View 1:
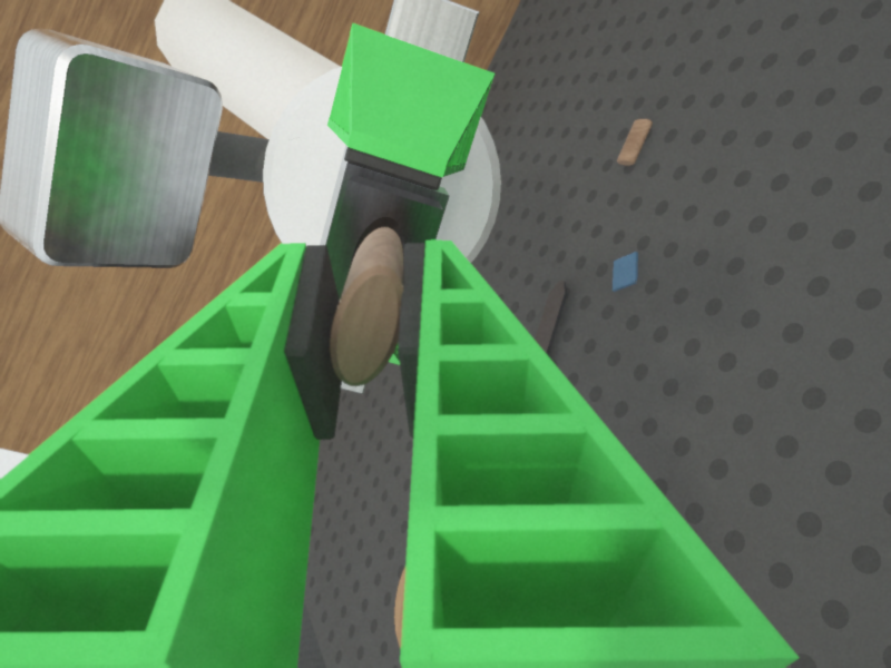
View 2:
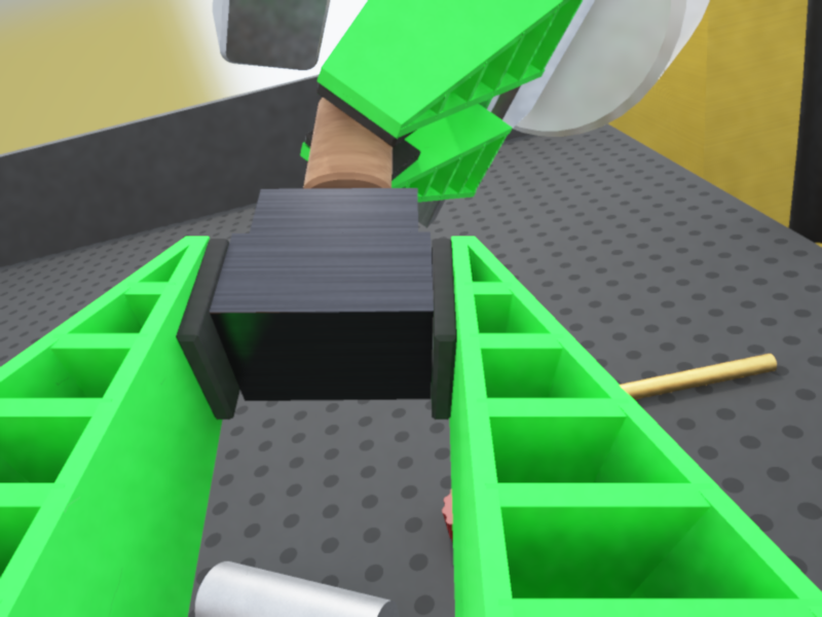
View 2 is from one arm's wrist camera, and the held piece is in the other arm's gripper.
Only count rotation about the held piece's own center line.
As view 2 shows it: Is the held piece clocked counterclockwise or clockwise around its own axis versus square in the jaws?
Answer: counterclockwise
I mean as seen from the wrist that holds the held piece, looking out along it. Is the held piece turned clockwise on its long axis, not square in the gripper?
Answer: yes
